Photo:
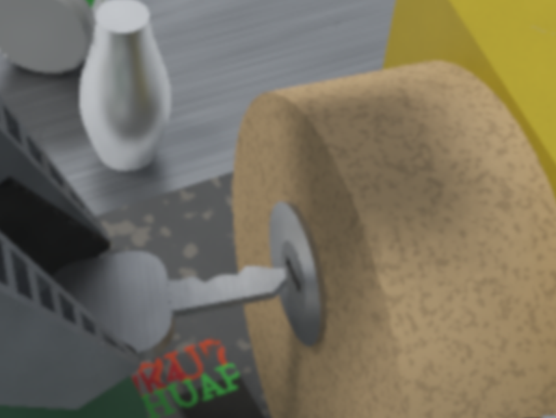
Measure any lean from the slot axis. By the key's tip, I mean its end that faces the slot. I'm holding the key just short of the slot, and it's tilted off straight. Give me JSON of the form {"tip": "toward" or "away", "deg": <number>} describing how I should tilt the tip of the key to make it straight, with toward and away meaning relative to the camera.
{"tip": "away", "deg": 15}

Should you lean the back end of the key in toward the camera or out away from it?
toward

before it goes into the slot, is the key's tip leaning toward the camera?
yes

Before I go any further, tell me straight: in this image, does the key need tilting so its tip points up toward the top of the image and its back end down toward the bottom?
Yes

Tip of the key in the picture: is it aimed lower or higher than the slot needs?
lower
